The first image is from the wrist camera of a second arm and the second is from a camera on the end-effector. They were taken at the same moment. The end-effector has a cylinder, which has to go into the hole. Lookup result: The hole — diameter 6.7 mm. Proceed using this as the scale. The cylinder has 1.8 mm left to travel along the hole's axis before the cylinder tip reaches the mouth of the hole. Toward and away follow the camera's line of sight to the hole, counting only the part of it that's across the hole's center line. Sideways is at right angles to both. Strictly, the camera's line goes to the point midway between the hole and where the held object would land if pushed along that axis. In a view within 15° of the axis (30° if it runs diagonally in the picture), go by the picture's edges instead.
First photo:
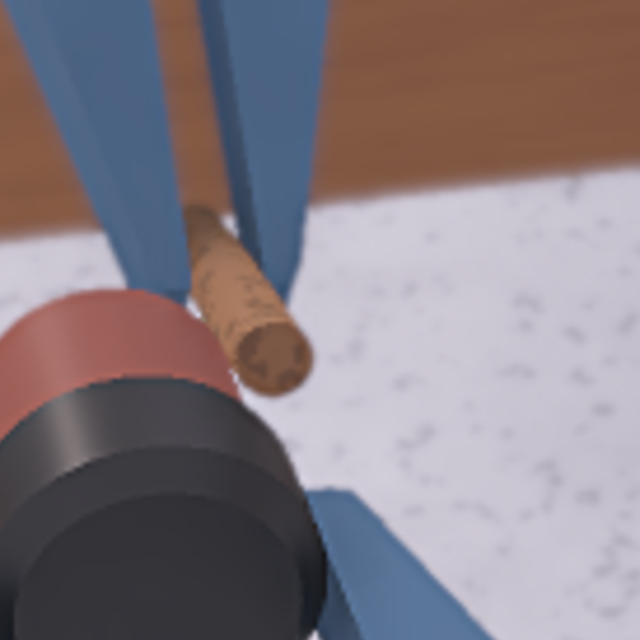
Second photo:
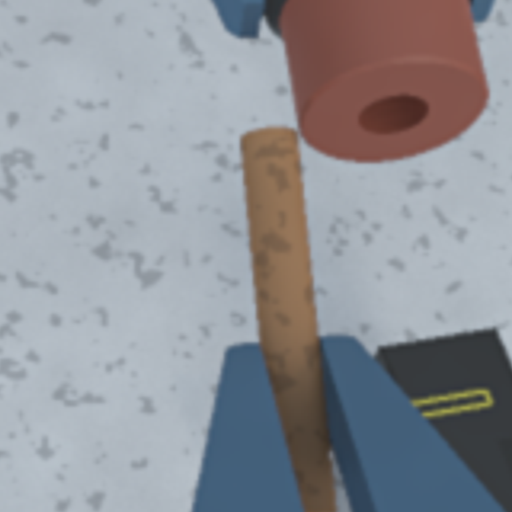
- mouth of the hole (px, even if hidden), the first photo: (99,402)
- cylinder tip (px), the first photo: (274,360)
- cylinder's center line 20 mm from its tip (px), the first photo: (225,284)
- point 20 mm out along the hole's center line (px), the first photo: (60,261)
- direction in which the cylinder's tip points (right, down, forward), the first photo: [0.00, 0.30, -0.95]
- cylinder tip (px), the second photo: (268,136)
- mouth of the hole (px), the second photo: (393,114)
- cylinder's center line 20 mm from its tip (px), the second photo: (289,346)
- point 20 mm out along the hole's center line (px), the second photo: (431,304)
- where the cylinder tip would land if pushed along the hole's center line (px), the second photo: (266,119)
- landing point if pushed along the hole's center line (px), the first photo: (280,374)
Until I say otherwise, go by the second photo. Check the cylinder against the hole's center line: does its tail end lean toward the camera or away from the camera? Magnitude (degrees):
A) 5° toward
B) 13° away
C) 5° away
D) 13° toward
B
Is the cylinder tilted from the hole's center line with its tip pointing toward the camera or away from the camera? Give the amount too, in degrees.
13° toward
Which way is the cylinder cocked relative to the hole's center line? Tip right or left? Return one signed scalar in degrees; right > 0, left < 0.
4
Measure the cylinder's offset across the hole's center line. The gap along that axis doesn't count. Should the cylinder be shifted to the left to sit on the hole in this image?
No
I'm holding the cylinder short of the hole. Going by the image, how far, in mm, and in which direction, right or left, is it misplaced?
12 mm, left
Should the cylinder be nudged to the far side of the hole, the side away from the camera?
Yes
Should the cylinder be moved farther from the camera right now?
Yes
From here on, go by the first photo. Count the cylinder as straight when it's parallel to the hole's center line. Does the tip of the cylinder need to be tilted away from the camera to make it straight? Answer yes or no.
yes
